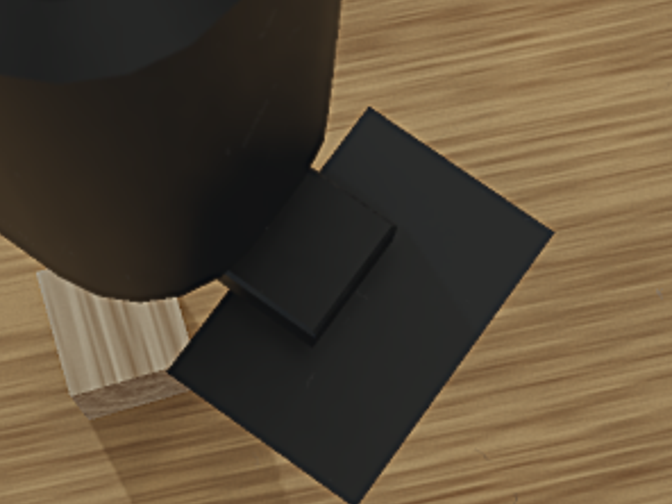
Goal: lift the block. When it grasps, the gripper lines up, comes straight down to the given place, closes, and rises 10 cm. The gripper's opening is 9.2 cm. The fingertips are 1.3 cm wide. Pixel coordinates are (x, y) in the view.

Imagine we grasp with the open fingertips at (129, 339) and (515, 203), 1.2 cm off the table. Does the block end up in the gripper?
No.
